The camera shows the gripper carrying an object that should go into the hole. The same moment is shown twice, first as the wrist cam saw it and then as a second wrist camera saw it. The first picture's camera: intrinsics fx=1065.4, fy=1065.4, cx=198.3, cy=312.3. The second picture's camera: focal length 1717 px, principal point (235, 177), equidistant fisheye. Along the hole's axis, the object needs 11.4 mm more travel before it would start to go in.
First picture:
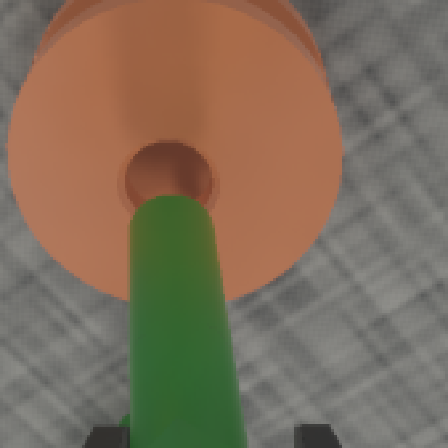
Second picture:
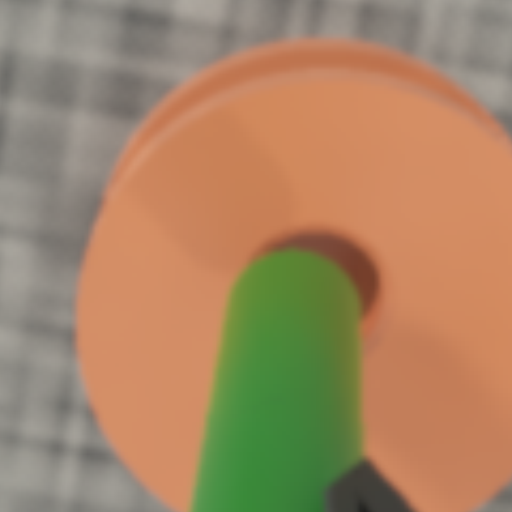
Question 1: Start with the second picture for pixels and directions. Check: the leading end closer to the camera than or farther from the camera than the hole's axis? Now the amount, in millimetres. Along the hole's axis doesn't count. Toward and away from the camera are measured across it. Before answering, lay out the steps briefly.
The second picture: leading end at (292, 314), hole at (315, 300)
The first picture: leading end at (171, 233), hole at (168, 185)
Let g be the gap along the axis, d the offset away from the second picture's camera, and s the offset to the right in the second picture
s ≈ -2.7 mm
In the second picture it looks 1.2 mm out along the axis: 0.32 g + 0.95 d + 0.02 s = 1.2
In the first picture it looks 8.1 mm out along the axis: 0.43 g - 0.77 d - 0.46 s = 8.1
Solving: g = 11.4 mm, d = -2.5 mm
So: 2.5 mm closer
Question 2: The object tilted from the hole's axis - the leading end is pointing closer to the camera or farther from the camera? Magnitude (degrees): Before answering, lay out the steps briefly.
If it were straight, the object would be seen about 19° from end-on
It's seen about 22° from end-on
Its tail end leans 22 - 19 = 3° farther from the camera, so its leading end points closer to the camera
So: 3° closer
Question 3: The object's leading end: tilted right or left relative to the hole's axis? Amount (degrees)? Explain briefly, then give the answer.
Leading end at (292, 314)
30 mm back along its center line: (283, 432)
If it were straight, that would be at (299, 418)
The difference has a component of 17.3 px left
At about 10.74 px/mm, that's 17.3 / 10.74 = 1.6 mm
Its tail end leans asin(1.6 / 30) = 3° that way, so its leading end points right
So: 3° right
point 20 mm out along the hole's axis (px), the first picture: (164, 238)
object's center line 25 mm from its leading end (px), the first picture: (177, 310)
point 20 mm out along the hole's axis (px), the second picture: (322, 360)
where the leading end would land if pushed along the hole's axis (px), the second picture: (290, 282)
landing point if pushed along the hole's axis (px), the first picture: (173, 203)
